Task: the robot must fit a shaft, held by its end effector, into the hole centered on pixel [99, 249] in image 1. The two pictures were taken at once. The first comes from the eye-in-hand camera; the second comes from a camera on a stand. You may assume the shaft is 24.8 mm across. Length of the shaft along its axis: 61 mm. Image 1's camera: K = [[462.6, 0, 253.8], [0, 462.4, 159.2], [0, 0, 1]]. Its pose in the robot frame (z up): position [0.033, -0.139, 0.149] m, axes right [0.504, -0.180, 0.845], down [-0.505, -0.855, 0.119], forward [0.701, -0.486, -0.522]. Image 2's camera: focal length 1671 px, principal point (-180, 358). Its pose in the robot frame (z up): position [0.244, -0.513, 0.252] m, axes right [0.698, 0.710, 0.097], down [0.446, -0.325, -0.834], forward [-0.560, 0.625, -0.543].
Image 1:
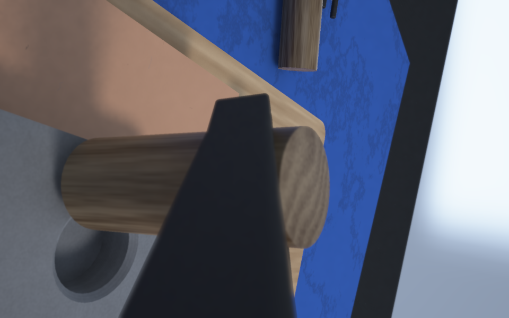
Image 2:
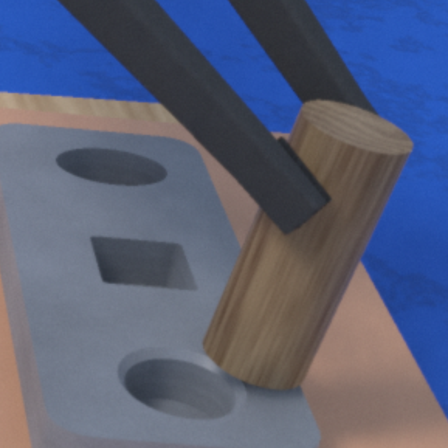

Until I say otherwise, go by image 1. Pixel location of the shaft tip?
(100, 183)
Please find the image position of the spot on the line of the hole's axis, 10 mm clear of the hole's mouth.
(124, 258)
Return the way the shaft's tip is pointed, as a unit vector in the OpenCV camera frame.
[-0.86, 0.02, 0.51]
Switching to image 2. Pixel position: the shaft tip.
(253, 358)
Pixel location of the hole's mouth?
(181, 382)
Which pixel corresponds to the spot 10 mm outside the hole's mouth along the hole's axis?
(191, 345)
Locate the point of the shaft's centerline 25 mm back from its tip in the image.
(294, 267)
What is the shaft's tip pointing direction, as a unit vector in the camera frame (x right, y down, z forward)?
[-0.23, 0.82, 0.52]
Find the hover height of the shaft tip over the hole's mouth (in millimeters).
2.7
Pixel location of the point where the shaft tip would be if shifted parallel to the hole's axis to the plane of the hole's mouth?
(250, 368)
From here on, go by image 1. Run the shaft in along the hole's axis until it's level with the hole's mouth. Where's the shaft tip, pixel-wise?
(94, 182)
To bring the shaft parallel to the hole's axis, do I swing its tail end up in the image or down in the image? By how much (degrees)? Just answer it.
7.7 degrees down
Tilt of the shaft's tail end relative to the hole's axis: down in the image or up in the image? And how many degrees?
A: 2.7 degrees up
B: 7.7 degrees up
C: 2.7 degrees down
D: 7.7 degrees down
B
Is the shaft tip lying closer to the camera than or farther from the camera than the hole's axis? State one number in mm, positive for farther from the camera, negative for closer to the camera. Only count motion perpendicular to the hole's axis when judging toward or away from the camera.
-9.6
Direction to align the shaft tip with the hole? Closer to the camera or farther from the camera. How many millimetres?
9.6 mm farther
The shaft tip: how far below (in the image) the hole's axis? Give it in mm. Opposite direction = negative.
-17.4
